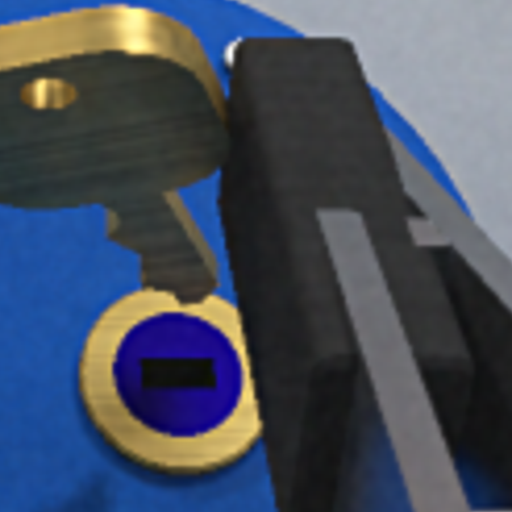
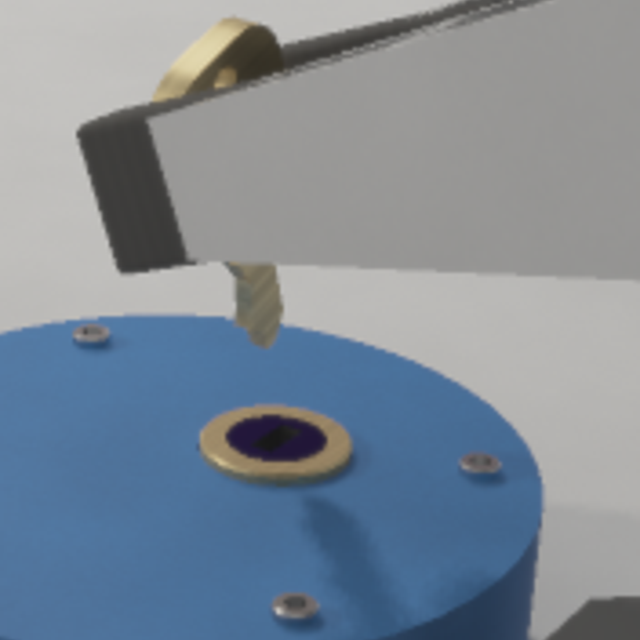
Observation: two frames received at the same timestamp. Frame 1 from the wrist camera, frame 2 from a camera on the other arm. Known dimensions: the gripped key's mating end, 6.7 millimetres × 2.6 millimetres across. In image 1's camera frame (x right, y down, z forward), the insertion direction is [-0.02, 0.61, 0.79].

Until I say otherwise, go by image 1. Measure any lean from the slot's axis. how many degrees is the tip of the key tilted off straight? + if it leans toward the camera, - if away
-7.9°

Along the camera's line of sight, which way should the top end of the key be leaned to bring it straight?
Away from the camera

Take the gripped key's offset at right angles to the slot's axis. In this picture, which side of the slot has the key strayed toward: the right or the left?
It has strayed toward the left.

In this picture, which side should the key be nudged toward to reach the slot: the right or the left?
It should be nudged toward the right.

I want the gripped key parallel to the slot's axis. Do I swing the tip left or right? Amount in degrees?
19.7 deg left

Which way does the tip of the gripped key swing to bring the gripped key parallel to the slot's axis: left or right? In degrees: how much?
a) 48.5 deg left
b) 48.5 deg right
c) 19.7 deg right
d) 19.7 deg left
d

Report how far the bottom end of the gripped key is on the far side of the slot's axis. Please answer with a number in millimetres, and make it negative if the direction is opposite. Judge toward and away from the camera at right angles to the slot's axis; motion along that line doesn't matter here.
2.5
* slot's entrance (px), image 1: x=178, y=373
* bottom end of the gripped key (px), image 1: x=190, y=291
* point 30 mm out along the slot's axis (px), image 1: x=216, y=226
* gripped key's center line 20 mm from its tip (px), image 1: x=127, y=195
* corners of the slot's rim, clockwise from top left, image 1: x=139, y=357, x=213, y=357, x=216, y=388, x=141, y=388
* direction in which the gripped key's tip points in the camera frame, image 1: [0.34, 0.56, 0.76]
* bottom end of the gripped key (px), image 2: x=263, y=341
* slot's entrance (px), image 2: x=276, y=438
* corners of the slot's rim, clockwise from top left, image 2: x=249, y=445, x=281, y=424, x=302, y=431, x=270, y=452
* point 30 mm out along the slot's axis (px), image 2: x=288, y=214
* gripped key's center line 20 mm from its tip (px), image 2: x=238, y=217
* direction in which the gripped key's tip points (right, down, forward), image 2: [0.14, 0.72, 0.68]
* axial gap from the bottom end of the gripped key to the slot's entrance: 12.6 mm
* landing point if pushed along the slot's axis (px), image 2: x=259, y=432
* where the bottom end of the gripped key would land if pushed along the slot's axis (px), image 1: x=176, y=347

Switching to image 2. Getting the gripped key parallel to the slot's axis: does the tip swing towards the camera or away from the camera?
towards

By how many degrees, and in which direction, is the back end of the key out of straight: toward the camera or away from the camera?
18.7°, toward the camera
